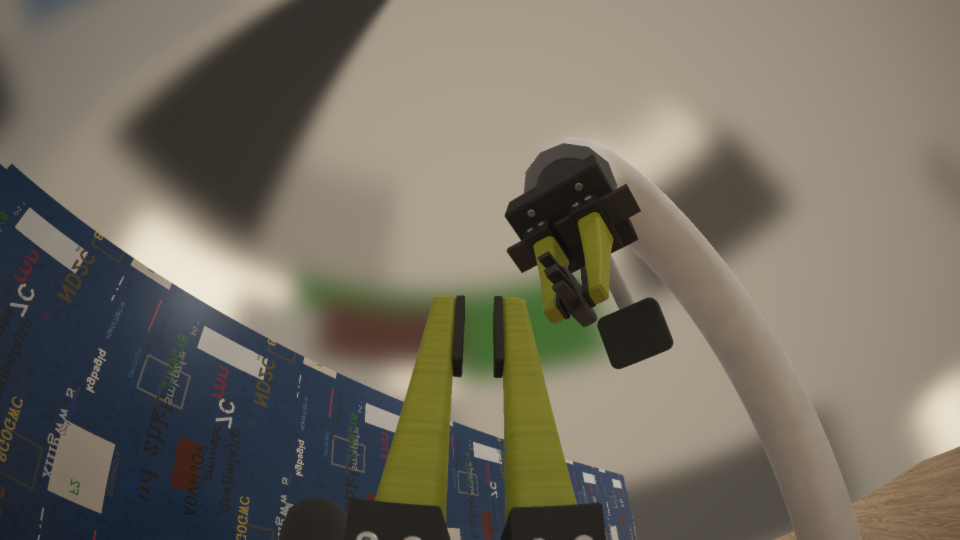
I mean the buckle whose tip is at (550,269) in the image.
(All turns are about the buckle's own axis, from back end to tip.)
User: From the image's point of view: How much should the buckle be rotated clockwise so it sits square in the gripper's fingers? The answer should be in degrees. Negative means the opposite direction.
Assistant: 8
